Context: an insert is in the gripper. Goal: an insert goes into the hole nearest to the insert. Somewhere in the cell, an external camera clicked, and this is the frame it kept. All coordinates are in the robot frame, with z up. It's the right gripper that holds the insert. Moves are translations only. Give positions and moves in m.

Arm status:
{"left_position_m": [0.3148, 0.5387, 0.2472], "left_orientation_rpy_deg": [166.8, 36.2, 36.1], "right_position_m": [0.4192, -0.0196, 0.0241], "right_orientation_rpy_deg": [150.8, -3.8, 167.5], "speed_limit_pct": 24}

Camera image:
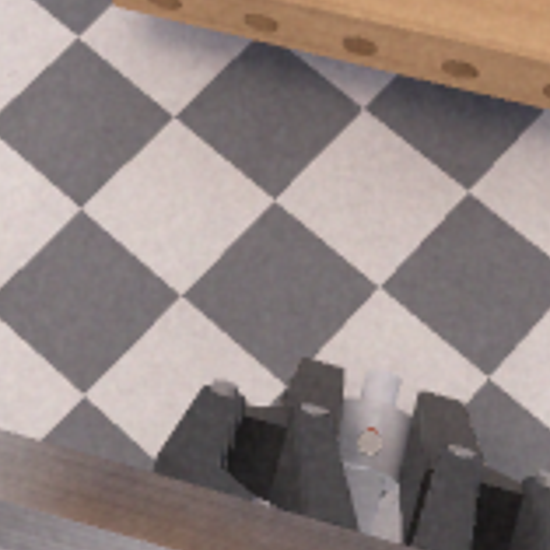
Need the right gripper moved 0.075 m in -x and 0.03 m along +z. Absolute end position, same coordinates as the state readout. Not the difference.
[0.3442, -0.0196, 0.0541]
